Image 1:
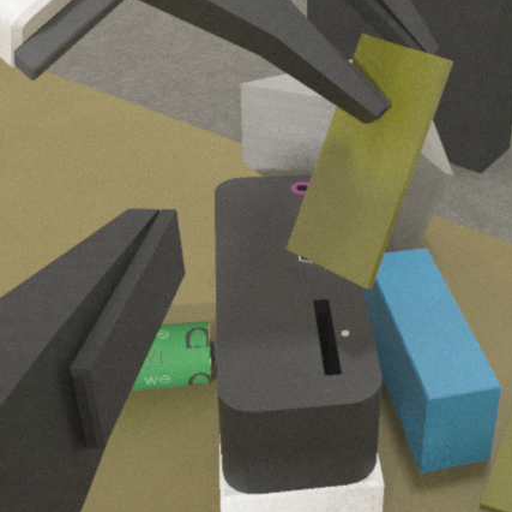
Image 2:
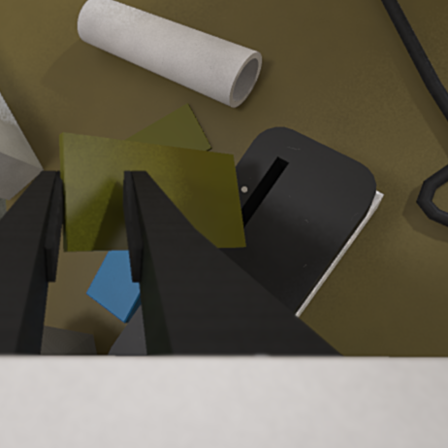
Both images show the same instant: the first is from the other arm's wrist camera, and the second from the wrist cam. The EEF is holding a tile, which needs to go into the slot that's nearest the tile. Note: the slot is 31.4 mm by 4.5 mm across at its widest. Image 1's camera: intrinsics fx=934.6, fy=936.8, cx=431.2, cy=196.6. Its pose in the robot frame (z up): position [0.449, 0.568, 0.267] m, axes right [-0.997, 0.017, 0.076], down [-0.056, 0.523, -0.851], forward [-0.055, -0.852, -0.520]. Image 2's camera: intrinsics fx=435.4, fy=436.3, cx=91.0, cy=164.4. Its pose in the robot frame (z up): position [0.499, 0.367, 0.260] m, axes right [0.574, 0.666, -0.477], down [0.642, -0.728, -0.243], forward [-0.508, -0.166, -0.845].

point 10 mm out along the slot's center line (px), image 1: (327,305)
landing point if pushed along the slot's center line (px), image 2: (247,209)
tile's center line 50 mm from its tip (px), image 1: (391,89)
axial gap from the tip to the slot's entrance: 18 mm
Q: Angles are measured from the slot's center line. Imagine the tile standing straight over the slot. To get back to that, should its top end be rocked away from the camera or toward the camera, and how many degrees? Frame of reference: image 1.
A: Toward the camera, 25.6 degrees.
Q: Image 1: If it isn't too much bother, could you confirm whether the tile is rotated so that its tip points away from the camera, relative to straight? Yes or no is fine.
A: No
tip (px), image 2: (237,200)
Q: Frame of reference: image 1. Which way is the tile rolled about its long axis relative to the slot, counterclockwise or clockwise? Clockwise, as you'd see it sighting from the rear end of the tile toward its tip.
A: counterclockwise
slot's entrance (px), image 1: (326,335)
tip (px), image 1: (327,268)
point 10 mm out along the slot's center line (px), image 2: (252,191)
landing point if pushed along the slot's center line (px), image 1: (326,322)
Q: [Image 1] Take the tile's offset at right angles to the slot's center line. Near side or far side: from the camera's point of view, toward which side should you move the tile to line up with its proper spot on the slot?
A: Near side
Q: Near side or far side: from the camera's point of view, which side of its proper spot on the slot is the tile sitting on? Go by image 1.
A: Far side
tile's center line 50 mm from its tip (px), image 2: (103,192)
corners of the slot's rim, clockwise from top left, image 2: (277,156), (289,162), (237,238), (226,230)
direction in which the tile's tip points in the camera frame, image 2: [0.86, 0.08, 0.51]
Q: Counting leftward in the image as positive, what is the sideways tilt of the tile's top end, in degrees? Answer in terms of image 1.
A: -18.1°
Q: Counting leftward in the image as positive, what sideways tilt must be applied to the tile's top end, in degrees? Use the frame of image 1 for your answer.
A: 18.1°
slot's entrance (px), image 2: (257,197)
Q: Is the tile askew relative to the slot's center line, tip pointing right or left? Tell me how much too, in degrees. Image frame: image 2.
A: right, 30.7°
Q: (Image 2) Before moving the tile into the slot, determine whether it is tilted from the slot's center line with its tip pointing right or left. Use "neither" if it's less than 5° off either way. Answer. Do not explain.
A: right
